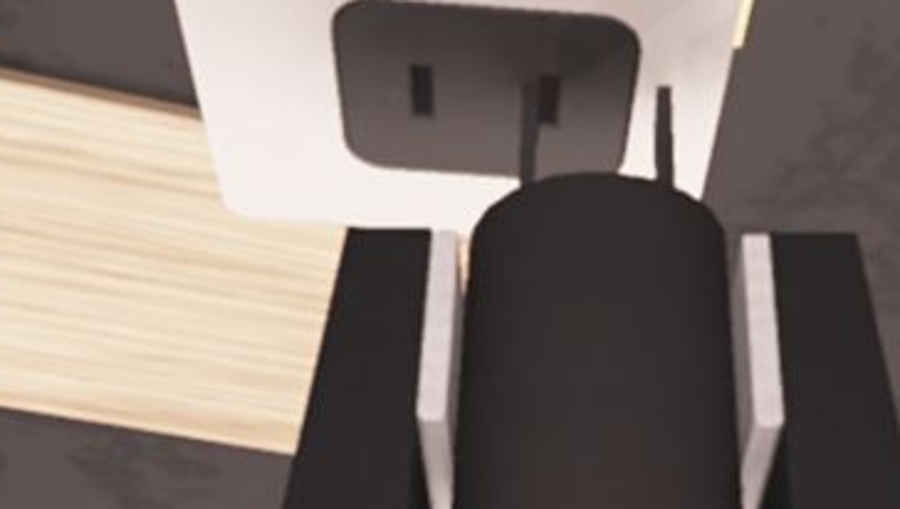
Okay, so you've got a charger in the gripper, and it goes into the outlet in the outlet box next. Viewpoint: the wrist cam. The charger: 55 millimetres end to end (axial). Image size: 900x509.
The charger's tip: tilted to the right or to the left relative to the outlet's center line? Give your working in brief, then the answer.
Tip at (596, 105)
30 mm back along its center line: (596, 359)
If it were straight, that would be at (584, 364)
The difference has a component of 11.4 px to the right
At about 11.72 px/mm, that's 11.4 / 11.72 = 1.0 mm
Its rear end leans asin(1.0 / 30) = 2° that way, so its tip points to the left
Answer: left
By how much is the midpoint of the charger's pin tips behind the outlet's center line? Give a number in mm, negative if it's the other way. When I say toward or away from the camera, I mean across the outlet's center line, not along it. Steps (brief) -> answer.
Tip at (596, 105), outlet at (485, 98)
Gap along the axis ≈ 2.8 mm
Pushed straight in, it lands at (597, 84)
Its miss has a component of 22.6 px toward the viewer
Scale that way ≈ 7.29 px/mm
Offset = 22.6 / 7.29 = 3.1 mm
Answer: -3.1
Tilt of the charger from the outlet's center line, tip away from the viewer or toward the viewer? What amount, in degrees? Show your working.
Tip at (596, 105)
30 mm back along its center line: (596, 359)
If it were straight, that would be at (584, 364)
The difference has a component of 5.1 px toward the viewer
At about 6.51 px/mm, that's 5.1 / 6.51 = 0.8 mm
Its rear end leans asin(0.8 / 30) = 2° that way, so its tip points away from the viewer
Answer: 2° away
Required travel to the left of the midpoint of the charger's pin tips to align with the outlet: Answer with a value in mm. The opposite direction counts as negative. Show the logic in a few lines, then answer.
Tip at (596, 105), outlet at (485, 98)
Gap along the axis ≈ 2.8 mm
Pushed straight in, it lands at (597, 84)
Its miss has a component of 111.0 px to the right
Scale that way ≈ 10.11 px/mm
Offset = 111.0 / 10.11 = 11.0 mm
Answer: 11.0
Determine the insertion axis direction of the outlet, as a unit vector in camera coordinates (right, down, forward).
[0.06, -0.86, 0.51]
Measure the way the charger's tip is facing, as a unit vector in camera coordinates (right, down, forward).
[0.03, -0.84, 0.54]
